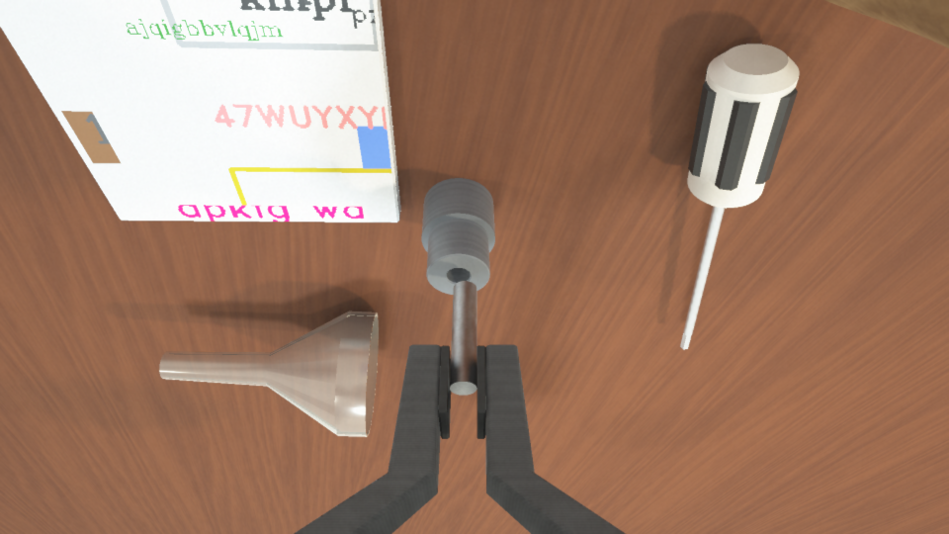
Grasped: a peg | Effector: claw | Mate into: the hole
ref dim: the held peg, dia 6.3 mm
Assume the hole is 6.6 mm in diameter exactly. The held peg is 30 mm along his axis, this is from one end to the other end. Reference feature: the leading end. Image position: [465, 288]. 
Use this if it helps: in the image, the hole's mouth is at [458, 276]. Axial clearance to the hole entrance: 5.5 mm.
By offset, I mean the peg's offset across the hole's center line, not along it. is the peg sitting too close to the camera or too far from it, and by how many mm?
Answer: too close to the camera, 1.4 mm
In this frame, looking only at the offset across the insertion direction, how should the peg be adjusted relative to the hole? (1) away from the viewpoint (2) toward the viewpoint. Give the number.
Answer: 1
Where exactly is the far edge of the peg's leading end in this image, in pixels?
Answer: [465, 295]
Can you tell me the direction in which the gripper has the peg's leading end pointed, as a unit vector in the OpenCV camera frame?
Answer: [0.00, -0.74, 0.67]
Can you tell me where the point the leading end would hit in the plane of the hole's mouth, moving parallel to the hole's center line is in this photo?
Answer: [465, 273]
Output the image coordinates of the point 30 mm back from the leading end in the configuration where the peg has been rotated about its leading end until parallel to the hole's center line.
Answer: [465, 387]
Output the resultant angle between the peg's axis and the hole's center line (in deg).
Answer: 1°
